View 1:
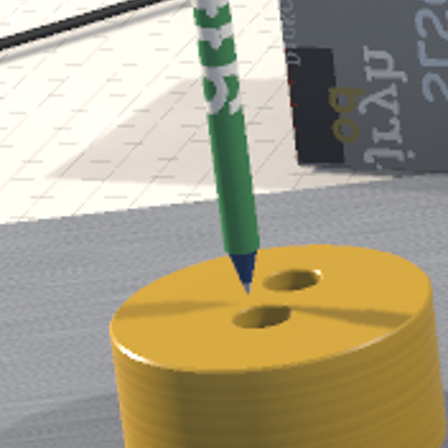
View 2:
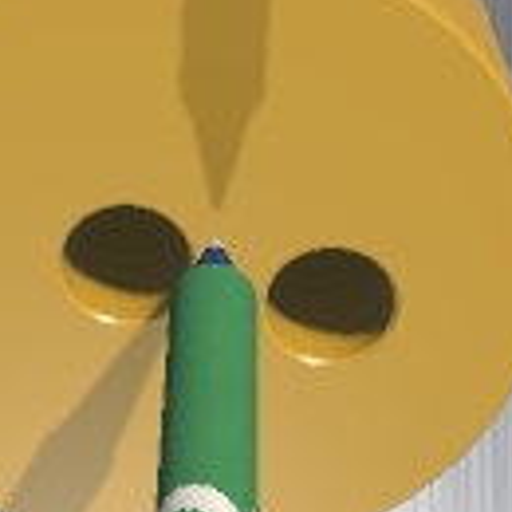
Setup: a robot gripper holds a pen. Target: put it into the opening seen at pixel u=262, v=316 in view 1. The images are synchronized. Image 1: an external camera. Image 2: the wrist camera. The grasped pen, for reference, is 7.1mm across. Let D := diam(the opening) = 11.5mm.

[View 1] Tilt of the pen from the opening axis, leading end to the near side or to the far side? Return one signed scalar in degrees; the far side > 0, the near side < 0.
2
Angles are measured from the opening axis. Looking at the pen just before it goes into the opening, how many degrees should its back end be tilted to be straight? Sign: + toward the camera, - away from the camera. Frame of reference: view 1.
-2°
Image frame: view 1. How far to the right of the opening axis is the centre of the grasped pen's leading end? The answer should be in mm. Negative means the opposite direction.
-2
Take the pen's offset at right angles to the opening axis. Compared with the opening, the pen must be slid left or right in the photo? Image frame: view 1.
Right
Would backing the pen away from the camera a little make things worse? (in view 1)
Yes
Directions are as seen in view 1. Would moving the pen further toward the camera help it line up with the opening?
Yes
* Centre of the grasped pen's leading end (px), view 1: (248, 293)
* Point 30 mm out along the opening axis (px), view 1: (245, 175)
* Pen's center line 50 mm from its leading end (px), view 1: (218, 61)
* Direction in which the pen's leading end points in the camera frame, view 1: [0.05, 0.95, 0.32]
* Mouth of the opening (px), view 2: (126, 265)
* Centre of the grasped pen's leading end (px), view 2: (215, 242)
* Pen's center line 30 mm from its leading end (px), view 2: (209, 441)
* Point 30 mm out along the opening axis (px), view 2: (119, 463)
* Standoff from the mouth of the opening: 2 mm
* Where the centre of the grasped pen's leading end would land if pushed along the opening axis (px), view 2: (214, 231)
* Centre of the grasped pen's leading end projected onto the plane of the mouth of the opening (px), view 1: (249, 302)
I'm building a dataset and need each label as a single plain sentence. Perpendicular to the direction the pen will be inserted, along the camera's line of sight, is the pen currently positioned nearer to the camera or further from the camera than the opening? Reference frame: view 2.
It is positioned nearer to the camera.
